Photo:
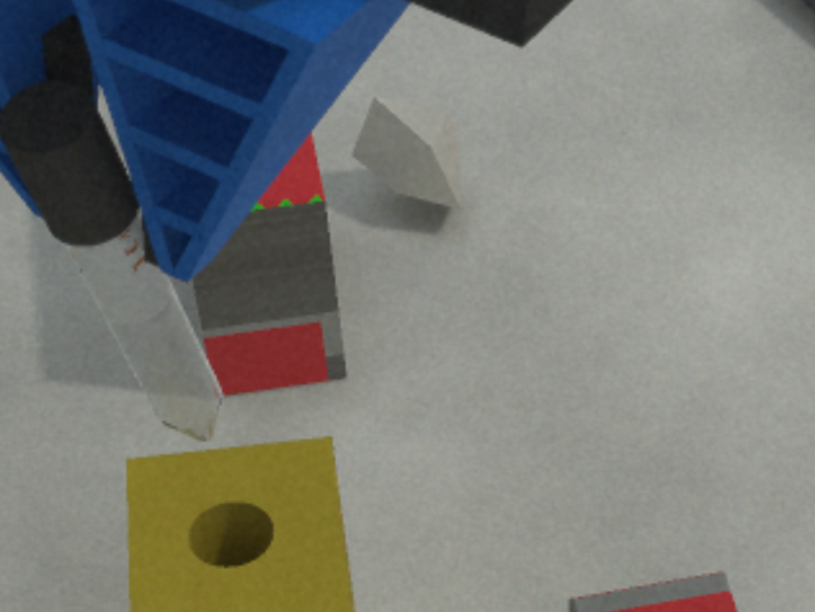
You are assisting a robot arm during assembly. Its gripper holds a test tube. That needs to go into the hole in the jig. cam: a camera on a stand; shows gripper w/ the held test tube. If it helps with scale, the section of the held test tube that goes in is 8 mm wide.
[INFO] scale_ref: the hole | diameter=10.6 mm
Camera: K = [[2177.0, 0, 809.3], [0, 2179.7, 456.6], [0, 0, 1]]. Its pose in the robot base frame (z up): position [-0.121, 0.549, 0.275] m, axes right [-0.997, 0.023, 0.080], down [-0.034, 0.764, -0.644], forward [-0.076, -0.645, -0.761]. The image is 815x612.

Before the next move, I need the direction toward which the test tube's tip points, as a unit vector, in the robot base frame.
[-0.13, -0.12, -0.98]

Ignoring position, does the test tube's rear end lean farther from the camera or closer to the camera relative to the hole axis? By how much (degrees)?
4.7° closer

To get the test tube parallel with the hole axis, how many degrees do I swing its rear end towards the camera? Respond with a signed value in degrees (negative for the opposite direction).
-4.7

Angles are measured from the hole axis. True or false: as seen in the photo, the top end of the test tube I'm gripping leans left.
True

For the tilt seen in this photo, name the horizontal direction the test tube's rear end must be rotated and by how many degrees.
Right, 9.0°

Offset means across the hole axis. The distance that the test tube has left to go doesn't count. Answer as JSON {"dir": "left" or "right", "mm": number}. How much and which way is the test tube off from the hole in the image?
{"dir": "left", "mm": 1}

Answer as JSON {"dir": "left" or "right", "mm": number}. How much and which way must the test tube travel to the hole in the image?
{"dir": "right", "mm": 1}

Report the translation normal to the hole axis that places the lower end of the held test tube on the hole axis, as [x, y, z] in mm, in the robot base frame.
[-0.8, 0.3, 0.0]
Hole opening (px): x=231, y=534
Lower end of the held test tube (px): x=205, y=435
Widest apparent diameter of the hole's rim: 86 px
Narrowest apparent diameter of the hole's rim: 65 px
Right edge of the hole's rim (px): x=273, y=525
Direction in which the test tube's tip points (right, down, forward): [0.04, 0.54, 0.84]
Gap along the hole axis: 19 mm
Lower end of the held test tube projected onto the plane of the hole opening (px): x=224, y=532
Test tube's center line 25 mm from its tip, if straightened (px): x=175, y=288
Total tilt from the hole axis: 10.2°
